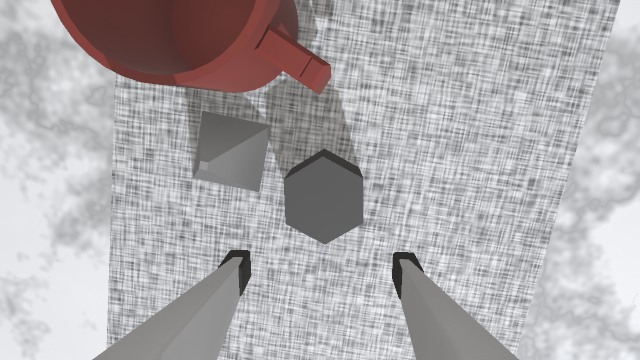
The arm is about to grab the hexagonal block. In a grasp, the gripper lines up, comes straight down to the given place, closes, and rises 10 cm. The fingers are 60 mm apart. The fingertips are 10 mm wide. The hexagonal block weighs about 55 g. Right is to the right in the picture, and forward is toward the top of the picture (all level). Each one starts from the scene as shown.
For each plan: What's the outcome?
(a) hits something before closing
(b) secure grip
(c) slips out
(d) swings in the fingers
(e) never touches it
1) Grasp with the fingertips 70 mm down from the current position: b
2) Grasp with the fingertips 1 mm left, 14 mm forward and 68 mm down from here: b
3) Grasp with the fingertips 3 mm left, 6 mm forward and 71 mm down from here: b
